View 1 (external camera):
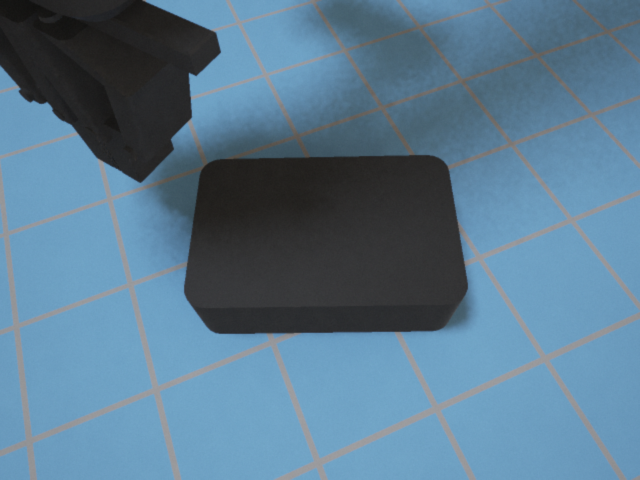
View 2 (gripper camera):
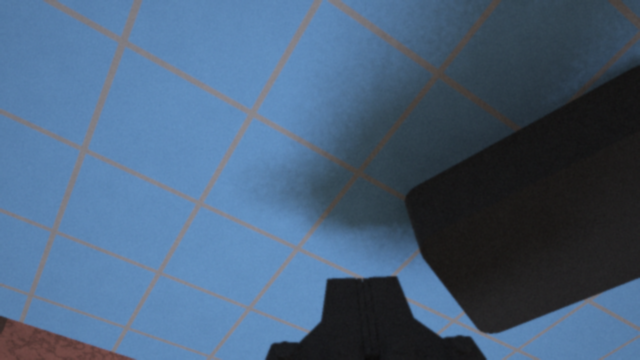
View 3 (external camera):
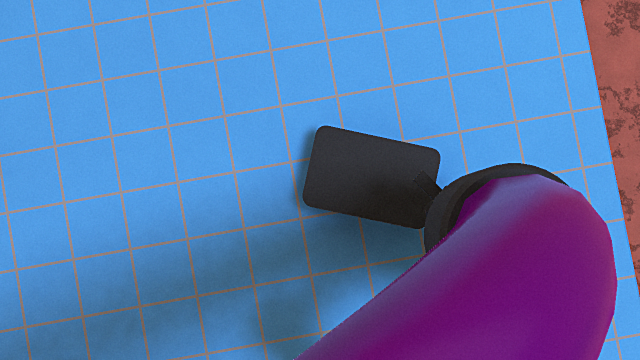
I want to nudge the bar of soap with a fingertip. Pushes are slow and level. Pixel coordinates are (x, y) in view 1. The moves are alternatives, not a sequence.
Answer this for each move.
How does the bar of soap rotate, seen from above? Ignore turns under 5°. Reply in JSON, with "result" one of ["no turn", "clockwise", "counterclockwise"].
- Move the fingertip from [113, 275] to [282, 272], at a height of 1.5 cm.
{"result": "counterclockwise"}
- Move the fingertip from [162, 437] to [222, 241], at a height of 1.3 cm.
{"result": "clockwise"}
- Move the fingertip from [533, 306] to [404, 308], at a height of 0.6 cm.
{"result": "clockwise"}
